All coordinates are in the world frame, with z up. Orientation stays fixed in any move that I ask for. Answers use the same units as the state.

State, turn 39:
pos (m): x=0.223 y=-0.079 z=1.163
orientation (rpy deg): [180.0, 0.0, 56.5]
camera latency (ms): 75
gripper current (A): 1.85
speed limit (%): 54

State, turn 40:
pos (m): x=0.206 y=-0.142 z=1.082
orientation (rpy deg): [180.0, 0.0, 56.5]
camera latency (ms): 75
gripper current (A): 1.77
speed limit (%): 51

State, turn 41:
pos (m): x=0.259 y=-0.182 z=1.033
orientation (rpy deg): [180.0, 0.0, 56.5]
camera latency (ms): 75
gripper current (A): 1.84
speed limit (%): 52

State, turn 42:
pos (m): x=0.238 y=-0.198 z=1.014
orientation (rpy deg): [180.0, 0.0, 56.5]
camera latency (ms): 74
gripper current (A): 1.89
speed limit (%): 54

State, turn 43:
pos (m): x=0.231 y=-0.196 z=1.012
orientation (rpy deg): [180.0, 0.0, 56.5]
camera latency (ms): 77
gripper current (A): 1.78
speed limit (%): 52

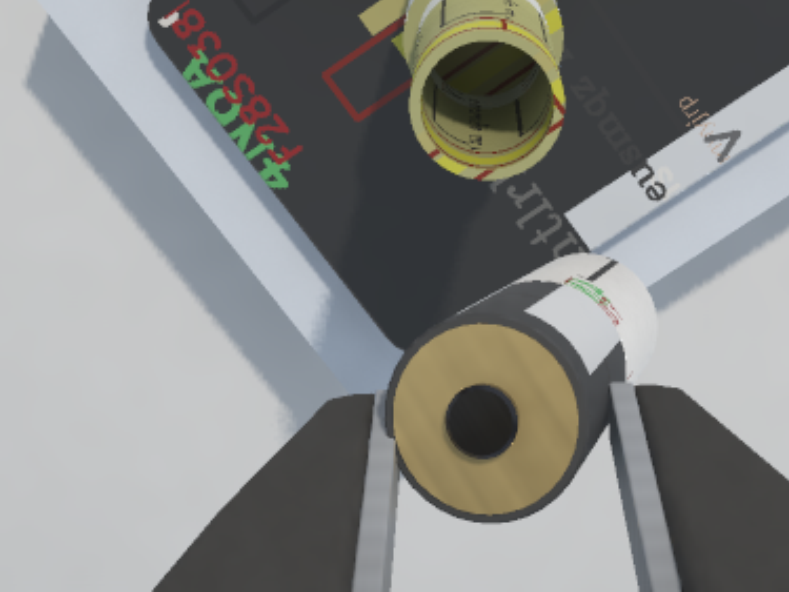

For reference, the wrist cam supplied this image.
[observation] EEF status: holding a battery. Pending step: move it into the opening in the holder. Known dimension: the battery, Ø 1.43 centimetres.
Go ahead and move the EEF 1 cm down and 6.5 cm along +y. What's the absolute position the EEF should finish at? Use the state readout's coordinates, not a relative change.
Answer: x=0.231 y=-0.131 z=1.002
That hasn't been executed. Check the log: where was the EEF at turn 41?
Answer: x=0.259 y=-0.182 z=1.033
